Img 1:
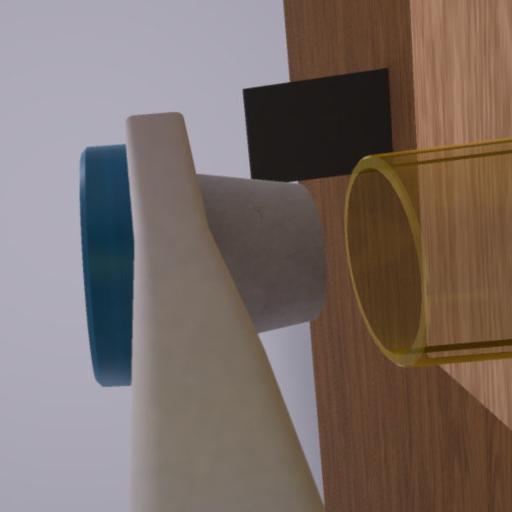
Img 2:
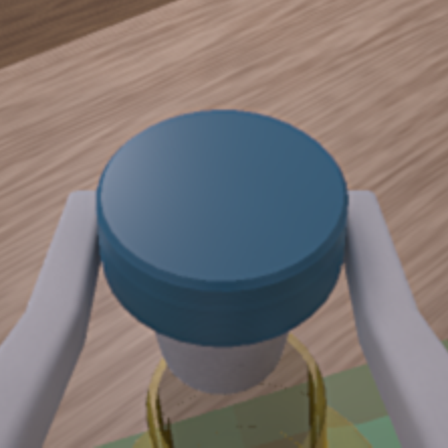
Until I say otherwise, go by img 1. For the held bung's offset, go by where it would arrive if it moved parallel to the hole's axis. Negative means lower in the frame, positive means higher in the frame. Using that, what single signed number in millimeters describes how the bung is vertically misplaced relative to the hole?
+2.8 mm

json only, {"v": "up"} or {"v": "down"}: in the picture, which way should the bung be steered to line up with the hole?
{"v": "down"}

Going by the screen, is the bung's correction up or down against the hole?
The correction is down on the screen.

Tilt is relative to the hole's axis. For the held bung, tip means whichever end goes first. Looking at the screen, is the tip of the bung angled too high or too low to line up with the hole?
Too low

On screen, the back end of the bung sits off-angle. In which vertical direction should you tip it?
Down

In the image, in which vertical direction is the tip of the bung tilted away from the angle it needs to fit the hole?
Down

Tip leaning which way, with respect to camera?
Away from the camera.

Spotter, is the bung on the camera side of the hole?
No

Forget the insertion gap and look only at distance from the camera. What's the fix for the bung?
Move it toward the camera.
